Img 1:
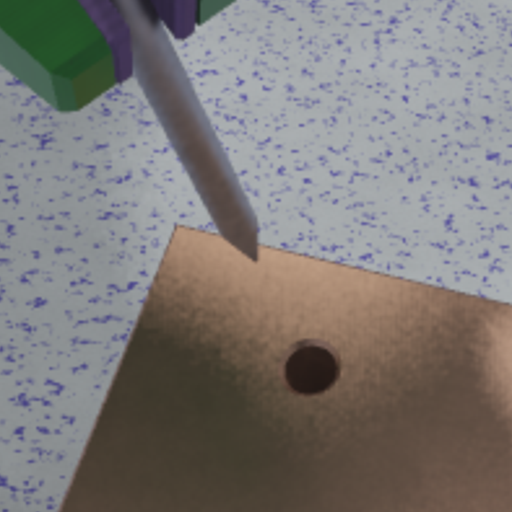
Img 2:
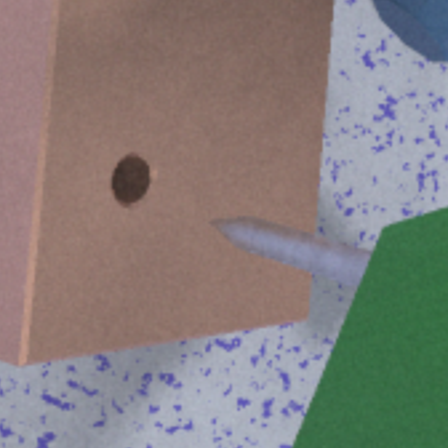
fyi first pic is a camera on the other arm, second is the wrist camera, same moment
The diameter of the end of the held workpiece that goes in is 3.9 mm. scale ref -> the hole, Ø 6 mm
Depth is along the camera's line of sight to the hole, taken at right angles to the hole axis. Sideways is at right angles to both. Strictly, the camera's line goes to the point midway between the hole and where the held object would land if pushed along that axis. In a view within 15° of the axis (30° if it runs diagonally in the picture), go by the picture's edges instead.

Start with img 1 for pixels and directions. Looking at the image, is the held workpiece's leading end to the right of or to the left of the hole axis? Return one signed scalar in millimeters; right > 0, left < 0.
-0.8
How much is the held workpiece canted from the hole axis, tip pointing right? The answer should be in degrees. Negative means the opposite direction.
3
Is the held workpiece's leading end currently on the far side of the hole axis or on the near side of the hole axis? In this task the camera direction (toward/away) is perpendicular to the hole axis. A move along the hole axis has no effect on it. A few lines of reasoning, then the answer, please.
Img 1: tip at (256, 260), hole at (309, 367)
Img 2: tip at (211, 222), hole at (134, 180)
Let g be the gap along the axis, d the offset away from img 1's camera, and s the offset to the right in img 1
s ≈ -0.8 mm
In img 1 it looks 11.7 mm out along the axis: 0.49 g + 0.87 d = 11.7
In img 2 it looks 9.4 mm out along the axis: 0.62 g - 0.52 d - 0.59 s = 9.4
Solving: g = 17.4 mm, d = 3.6 mm
So: Far side
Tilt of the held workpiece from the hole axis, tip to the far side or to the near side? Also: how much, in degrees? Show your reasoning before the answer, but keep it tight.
Tip at (256, 260)
30 mm back along its center line: (146, 47)
If it were straight, that would be at (169, 56)
The difference has a component of 17.6 px to the far side
At about 10.32 px/mm, that's 17.6 / 10.32 = 1.7 mm
Its back end leans asin(1.7 / 30) = 3° that way, so its tip points to the near side
So: 3 deg to the near side
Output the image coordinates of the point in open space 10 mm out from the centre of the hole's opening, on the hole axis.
(291, 322)
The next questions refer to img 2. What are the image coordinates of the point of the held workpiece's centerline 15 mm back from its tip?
(302, 250)
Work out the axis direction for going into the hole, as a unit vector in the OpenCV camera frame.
[-0.80, -0.03, 0.60]
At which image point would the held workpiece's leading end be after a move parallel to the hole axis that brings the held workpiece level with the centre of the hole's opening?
(117, 203)
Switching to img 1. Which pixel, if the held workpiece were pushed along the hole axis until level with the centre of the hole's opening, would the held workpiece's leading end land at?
(291, 343)
